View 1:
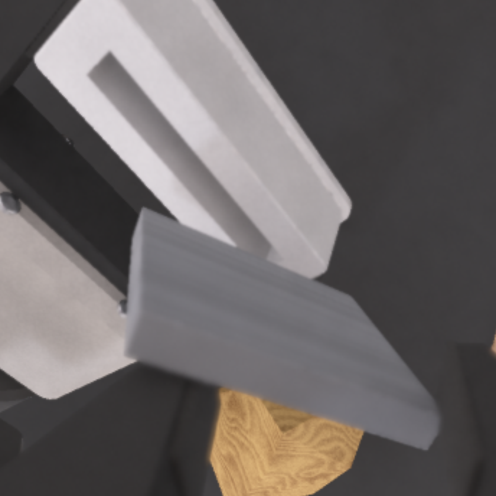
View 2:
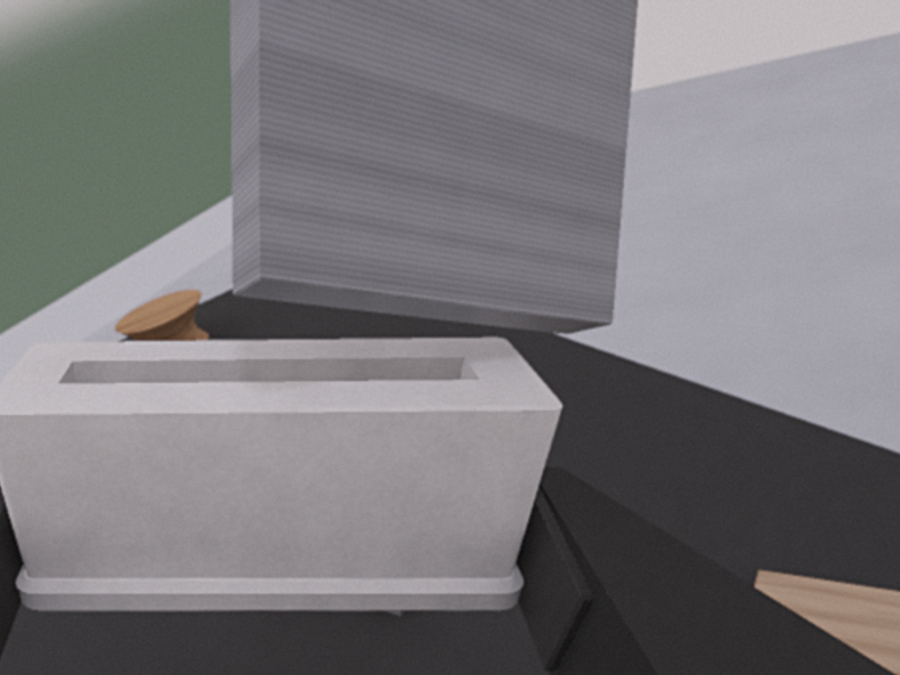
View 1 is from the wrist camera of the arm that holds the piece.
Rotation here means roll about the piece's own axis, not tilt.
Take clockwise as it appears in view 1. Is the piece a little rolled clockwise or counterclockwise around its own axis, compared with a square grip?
clockwise
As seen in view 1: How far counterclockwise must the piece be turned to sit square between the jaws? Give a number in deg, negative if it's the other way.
26
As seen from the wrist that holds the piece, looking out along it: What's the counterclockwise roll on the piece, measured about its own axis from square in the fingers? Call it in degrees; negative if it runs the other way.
-26
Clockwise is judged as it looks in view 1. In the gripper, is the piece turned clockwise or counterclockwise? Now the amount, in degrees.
26° clockwise
